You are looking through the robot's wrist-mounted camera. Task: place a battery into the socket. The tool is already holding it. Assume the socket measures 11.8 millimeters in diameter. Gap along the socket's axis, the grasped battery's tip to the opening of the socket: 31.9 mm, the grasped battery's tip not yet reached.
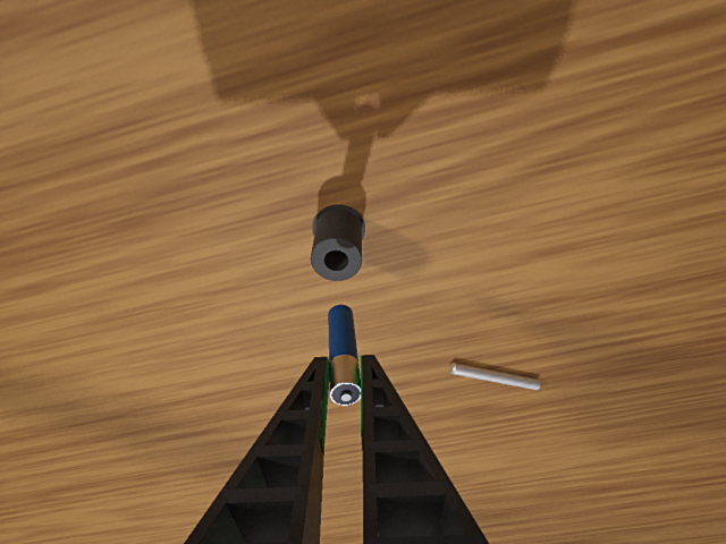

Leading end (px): (340, 314)
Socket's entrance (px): (336, 260)
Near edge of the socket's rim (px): (336, 250)
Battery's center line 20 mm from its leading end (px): (342, 345)
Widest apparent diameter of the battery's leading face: 24 px
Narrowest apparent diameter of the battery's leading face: 19 px
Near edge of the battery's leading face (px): (341, 304)
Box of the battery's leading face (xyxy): [328, 304, 352, 323]
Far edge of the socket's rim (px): (335, 271)
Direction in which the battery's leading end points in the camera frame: [-0.10, -0.52, 0.85]
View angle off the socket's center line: 32.9°
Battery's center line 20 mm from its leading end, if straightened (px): (338, 348)
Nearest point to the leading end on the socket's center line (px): (332, 302)
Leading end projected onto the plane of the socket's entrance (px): (342, 271)

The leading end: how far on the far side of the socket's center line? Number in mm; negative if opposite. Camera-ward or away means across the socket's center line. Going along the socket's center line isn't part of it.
5.8

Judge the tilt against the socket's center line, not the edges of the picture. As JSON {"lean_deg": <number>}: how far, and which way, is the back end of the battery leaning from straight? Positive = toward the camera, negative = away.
{"lean_deg": 4.4}

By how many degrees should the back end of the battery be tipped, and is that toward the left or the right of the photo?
4.1°, toward the left.

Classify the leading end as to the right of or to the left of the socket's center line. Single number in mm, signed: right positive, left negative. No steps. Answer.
3.4
